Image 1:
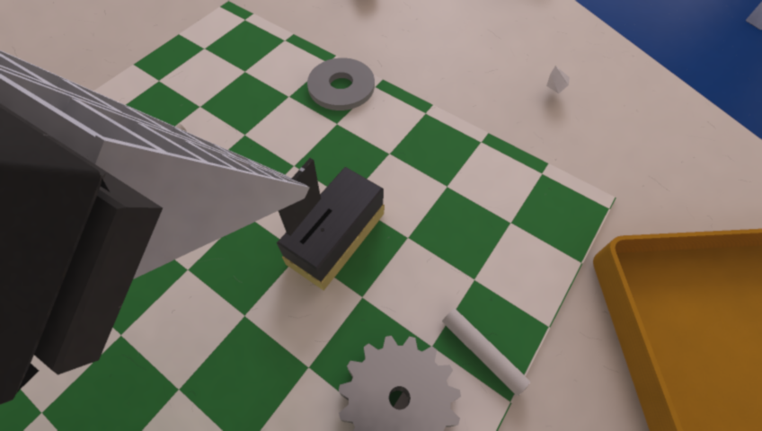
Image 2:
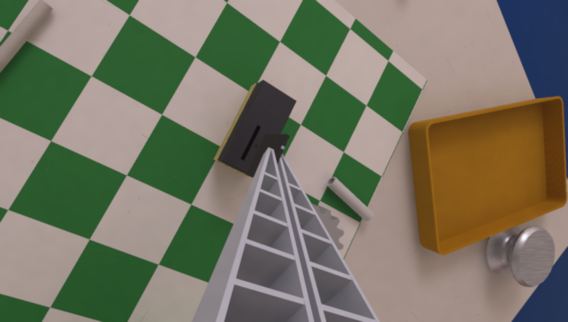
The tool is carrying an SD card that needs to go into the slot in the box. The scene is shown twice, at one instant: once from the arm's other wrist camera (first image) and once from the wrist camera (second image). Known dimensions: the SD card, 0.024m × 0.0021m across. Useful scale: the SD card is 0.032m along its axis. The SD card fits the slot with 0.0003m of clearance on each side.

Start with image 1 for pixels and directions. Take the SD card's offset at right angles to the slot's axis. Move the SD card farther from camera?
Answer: Yes
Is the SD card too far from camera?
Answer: No
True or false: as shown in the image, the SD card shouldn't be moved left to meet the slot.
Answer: True
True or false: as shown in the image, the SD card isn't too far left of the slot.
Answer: False
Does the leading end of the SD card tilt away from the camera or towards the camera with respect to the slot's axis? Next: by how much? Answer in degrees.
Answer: 2° away
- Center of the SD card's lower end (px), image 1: (304, 216)
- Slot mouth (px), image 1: (316, 225)
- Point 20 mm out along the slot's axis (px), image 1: (310, 206)
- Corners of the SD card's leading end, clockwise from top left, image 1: (317, 196), (321, 198), (290, 236), (286, 234)
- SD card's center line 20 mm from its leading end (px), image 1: (298, 193)
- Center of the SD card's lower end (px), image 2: (257, 153)
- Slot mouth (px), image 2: (250, 142)
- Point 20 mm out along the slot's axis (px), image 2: (259, 142)
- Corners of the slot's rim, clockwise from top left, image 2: (257, 124), (261, 126), (244, 160), (240, 158)
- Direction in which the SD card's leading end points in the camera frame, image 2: [-0.39, -0.07, 0.92]
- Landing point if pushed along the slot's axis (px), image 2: (248, 152)
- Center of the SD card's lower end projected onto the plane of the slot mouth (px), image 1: (310, 236)
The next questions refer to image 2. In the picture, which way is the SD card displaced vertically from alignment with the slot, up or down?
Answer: Down
